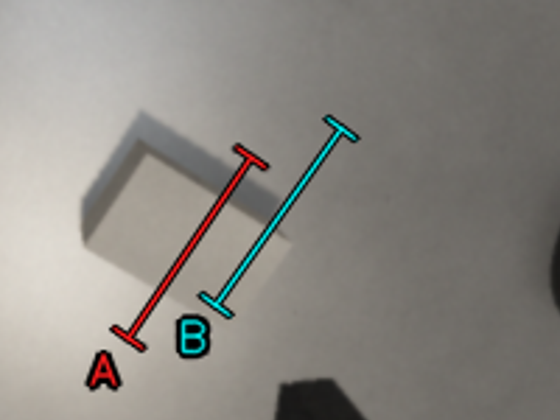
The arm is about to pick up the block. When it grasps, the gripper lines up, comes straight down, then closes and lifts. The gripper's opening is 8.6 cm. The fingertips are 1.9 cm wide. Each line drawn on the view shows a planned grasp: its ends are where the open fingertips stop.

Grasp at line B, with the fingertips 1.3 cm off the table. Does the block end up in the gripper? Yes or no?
No
